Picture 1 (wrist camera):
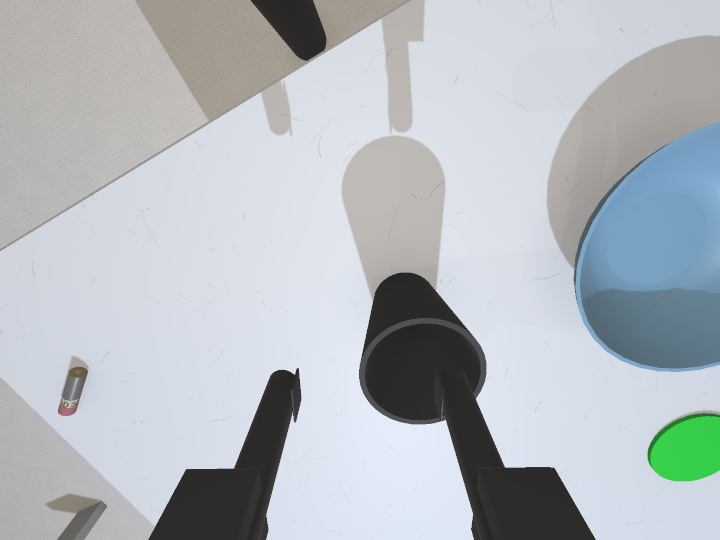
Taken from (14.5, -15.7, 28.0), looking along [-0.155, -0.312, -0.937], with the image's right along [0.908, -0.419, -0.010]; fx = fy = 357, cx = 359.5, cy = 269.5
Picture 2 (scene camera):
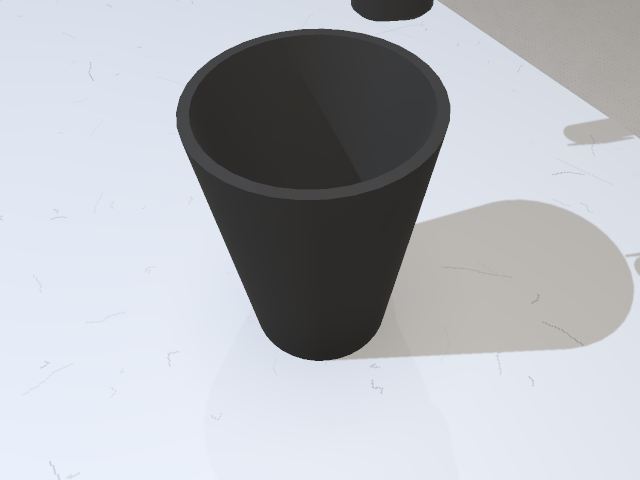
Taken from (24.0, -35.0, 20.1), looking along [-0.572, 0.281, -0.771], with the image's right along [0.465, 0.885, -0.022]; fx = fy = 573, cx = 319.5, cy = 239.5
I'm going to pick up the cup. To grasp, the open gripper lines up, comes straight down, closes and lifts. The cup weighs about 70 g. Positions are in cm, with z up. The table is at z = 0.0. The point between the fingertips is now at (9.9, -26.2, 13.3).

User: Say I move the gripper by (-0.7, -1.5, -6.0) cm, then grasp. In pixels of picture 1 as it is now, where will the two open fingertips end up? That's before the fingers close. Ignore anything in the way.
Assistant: (317, 346) and (417, 345)

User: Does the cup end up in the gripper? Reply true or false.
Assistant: true

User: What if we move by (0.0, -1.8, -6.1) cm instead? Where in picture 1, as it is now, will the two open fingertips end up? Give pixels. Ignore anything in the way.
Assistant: (327, 344) and (427, 343)

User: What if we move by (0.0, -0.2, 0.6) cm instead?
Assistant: (300, 393) and (438, 392)

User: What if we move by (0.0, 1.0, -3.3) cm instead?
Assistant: (301, 334) and (418, 332)

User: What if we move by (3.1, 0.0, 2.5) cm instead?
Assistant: (355, 396) and (515, 395)

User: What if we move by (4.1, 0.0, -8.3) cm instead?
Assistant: (371, 287) and (467, 285)

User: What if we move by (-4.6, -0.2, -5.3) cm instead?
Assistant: (253, 357) and (354, 356)

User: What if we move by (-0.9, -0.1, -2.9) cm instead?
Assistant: (295, 357) and (411, 356)

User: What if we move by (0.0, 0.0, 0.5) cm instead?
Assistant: (298, 390) and (436, 389)
